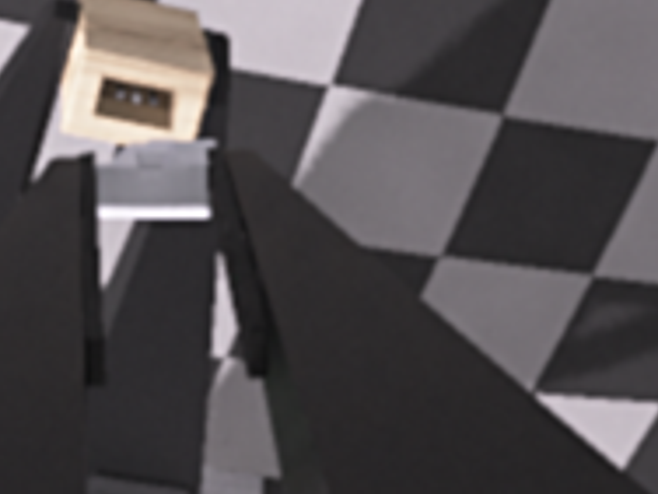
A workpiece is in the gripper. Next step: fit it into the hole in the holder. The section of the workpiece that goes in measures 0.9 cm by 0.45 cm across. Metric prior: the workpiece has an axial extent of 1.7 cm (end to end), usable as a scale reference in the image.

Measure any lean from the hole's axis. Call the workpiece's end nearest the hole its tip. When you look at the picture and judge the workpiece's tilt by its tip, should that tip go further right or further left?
The tip should go further left.
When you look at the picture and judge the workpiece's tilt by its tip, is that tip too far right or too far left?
The tip is too far right.
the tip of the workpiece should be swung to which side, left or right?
left
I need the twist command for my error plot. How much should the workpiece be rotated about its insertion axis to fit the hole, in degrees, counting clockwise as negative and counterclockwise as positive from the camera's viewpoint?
-16°
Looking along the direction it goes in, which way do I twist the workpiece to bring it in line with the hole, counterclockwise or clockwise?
Twist it 16° clockwise.
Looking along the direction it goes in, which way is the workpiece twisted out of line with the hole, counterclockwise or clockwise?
It's twisted 16° counterclockwise out of line.
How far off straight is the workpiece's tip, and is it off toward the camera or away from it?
16°, away from the camera
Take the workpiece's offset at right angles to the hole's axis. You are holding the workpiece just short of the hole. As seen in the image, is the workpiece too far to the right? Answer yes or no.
Yes
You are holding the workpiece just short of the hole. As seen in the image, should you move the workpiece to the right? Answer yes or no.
No
